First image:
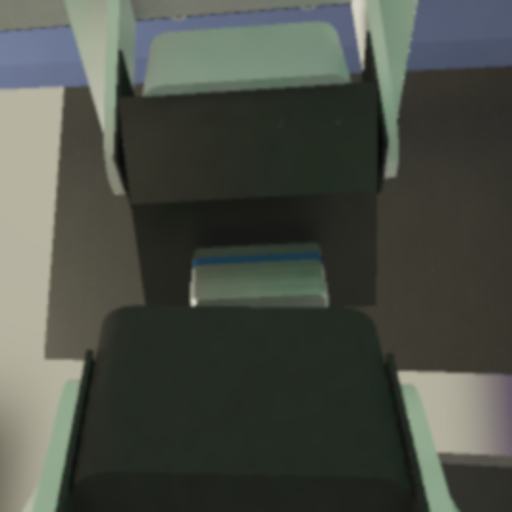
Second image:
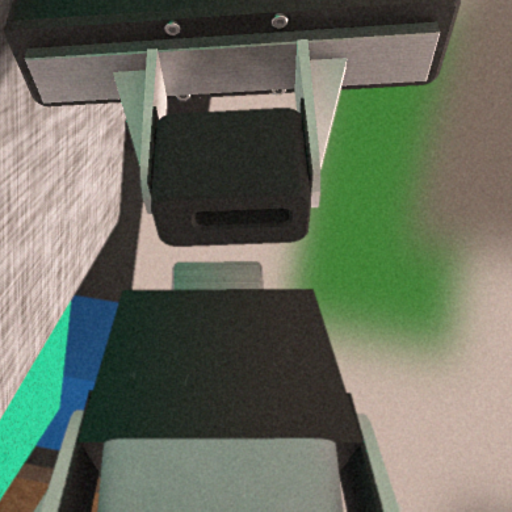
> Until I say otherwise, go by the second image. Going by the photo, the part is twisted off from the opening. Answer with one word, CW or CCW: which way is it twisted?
CW
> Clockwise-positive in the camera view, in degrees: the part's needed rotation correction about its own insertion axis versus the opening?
-3.7°
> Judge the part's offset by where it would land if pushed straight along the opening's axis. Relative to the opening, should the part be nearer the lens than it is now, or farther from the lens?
Nearer
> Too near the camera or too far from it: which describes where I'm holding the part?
Too far from it.
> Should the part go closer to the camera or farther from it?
Closer
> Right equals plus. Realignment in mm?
6.6 mm
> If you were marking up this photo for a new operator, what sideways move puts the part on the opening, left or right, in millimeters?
Right, 6.6 mm
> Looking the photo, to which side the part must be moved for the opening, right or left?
Right
